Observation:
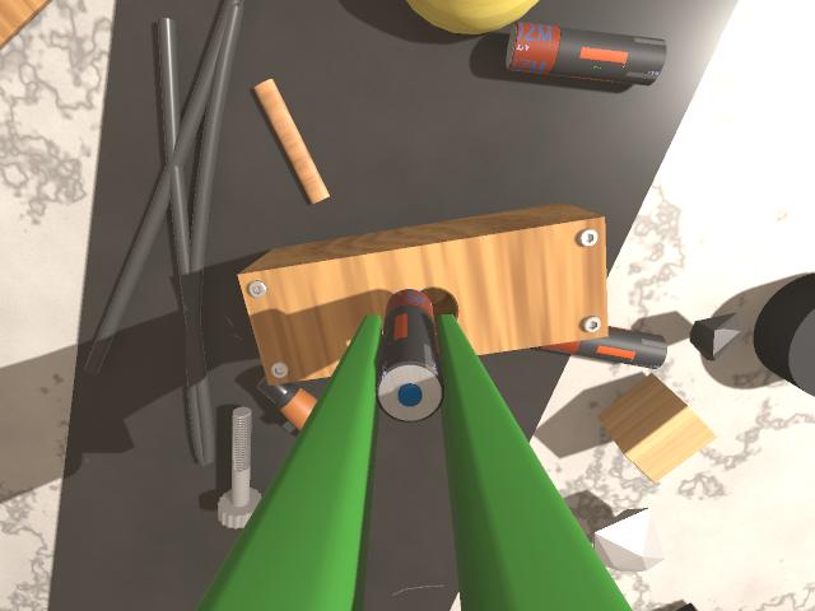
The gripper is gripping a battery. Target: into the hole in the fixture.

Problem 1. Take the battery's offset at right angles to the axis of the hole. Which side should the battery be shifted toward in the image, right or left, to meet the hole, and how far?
Right, 7.3 mm
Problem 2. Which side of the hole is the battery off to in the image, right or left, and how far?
Left, 7.3 mm
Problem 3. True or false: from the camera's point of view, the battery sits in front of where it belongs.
True
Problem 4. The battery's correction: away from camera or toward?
Away from the camera.
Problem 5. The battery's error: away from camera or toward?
Toward the camera.
